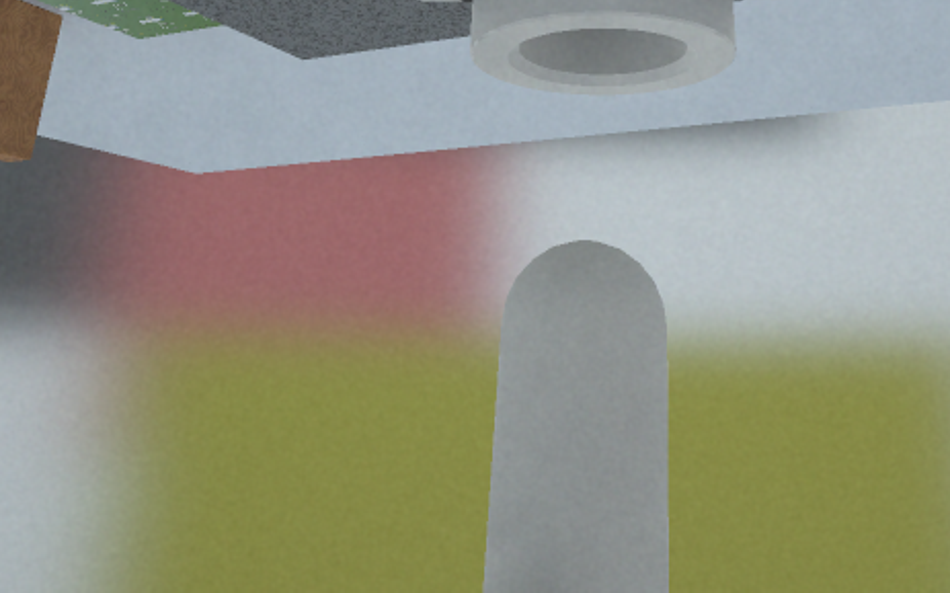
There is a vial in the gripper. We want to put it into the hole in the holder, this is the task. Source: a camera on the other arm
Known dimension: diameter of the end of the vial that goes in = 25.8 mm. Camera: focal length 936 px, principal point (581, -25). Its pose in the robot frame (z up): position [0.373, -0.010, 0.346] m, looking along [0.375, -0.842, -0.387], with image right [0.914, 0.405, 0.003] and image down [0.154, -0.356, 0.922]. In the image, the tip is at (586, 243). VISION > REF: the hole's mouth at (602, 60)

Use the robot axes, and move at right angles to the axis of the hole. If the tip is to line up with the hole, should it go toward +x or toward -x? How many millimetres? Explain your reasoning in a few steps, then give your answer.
Move to the right ≈ 2.7 mm, along [0.91, 0.42, 0.01]
Move further from the camera ≈ -6.4 mm, along [0.42, -0.91, 0.00]
x: 2.7 × 0.91 + -6.4 × 0.42 = -0.2 mm
=> -x, 0.2 mm

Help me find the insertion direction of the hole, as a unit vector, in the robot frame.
[0.01, 0.00, -1.00]

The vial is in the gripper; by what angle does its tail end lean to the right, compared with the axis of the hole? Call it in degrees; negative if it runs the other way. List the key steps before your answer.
Tip at (586, 243)
30 mm back along its center line: (580, 451)
If it were straight, that would be at (586, 450)
The difference has a component of 5.8 px to the left
At about 6.74 px/mm, that's 5.8 / 6.74 = 0.9 mm
Its tail end leans asin(0.9 / 30) = 2° that way, so its tip points to the right
=> -2

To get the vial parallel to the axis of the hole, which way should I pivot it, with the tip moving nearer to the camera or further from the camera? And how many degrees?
Nearer, 4°

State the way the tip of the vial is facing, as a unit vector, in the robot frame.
[0.06, -0.05, -1.00]

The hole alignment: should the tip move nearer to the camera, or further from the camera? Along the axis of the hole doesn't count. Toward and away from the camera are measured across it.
Nearer

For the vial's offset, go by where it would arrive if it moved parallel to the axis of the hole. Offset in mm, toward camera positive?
-6.4 mm
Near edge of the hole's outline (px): (603, 32)
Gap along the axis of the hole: 28.9 mm
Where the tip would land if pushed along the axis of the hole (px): (587, 71)
